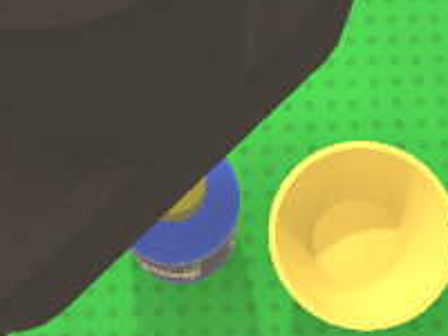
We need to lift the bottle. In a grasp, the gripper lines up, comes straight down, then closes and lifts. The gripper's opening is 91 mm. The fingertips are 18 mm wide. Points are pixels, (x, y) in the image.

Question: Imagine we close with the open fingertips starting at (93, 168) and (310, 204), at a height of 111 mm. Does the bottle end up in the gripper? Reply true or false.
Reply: true
